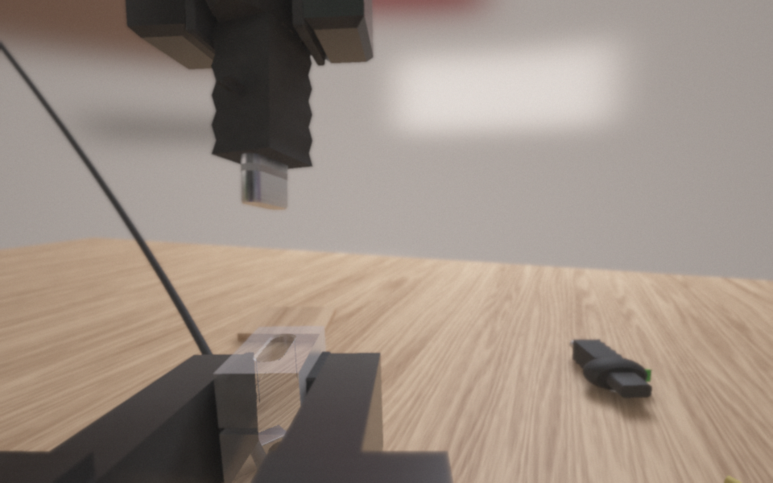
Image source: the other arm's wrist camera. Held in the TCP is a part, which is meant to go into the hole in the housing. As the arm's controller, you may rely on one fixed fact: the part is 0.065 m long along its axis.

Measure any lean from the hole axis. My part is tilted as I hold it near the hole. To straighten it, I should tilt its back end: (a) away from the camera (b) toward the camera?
b

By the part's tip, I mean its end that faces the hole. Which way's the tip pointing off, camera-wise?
Toward the camera.

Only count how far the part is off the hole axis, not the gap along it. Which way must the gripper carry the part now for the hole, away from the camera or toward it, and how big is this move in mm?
Toward the camera, 6 mm.

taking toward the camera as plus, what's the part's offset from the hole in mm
-6 mm

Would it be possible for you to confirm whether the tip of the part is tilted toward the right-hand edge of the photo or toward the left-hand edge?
It is tilted toward the left-hand edge.

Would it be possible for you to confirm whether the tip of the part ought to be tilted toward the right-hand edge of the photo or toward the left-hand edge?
It ought to be tilted toward the right-hand edge.

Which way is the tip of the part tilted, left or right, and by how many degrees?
Left, 4 degrees
